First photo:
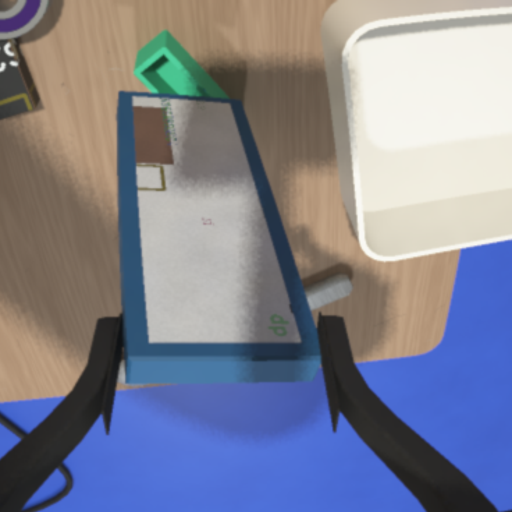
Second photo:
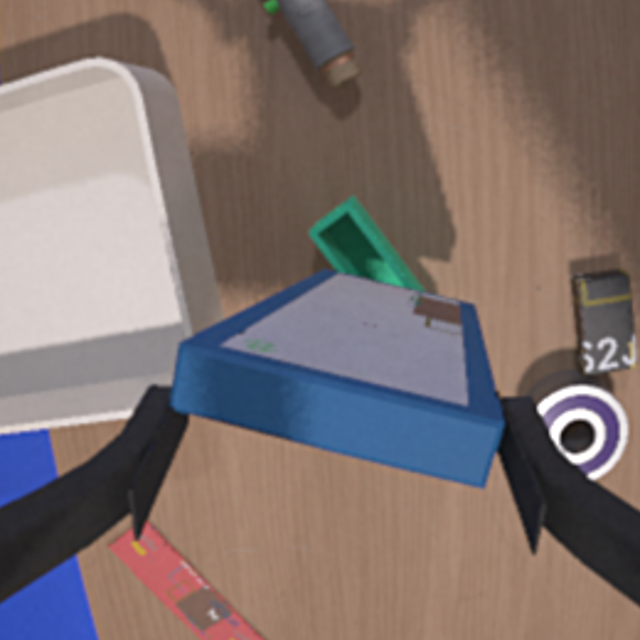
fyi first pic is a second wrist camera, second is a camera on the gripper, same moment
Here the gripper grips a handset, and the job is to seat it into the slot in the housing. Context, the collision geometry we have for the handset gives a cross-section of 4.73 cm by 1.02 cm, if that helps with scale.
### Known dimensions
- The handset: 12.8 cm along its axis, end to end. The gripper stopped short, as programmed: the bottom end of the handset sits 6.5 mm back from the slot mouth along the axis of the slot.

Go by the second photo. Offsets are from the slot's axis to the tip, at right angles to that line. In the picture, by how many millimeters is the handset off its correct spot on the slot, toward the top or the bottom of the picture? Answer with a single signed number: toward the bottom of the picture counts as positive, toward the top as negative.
+3.8 mm
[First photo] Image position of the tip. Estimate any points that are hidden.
x=178, y=105
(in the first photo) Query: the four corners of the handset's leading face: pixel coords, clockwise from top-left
x=120, y=91, x=238, y=100, x=233, y=119, x=118, y=111
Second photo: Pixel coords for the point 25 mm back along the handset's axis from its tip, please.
x=389, y=313
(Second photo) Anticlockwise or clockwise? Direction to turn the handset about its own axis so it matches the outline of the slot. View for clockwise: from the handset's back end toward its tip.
clockwise
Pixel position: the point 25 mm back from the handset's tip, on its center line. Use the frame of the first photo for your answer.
x=184, y=138
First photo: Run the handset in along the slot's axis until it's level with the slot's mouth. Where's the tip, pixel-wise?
x=178, y=98
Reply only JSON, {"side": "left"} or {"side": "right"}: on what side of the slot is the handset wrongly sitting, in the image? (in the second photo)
{"side": "right"}
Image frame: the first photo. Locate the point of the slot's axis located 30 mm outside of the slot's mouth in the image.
x=194, y=139
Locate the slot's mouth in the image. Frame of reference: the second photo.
x=379, y=285
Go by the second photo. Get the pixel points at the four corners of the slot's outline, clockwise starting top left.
x=316, y=234, x=347, y=211, x=439, y=335, x=409, y=356
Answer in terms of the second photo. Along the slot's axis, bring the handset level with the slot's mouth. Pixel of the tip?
x=396, y=297
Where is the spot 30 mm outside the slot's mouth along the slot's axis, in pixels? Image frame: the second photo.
x=377, y=307
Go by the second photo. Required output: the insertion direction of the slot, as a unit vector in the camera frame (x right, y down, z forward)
[0.10, -0.28, 0.95]
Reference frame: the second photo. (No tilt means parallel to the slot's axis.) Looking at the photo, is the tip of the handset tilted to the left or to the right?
To the right.
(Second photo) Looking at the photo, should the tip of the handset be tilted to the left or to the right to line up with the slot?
To the left.
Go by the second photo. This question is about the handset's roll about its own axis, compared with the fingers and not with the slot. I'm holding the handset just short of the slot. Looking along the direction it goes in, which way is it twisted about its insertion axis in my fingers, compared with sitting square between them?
Clockwise
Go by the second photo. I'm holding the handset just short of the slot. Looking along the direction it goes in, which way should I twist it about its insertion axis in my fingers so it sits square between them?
Counterclockwise
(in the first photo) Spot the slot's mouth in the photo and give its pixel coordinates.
x=192, y=106
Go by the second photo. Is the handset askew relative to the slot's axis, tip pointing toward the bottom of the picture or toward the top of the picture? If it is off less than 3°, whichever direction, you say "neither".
down
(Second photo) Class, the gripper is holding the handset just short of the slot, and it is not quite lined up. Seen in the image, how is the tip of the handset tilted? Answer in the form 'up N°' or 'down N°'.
down 5.6°
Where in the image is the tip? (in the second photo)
x=396, y=301
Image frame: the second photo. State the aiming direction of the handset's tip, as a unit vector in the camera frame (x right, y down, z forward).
[0.18, -0.19, 0.97]
